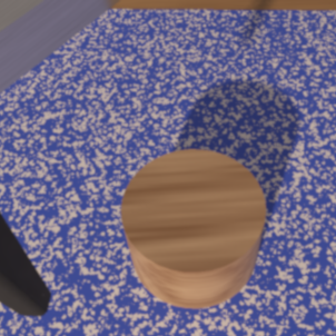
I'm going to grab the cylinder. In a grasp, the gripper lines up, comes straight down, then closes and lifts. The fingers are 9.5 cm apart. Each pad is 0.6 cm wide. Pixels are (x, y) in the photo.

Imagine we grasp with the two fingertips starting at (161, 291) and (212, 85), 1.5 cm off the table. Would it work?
Yes
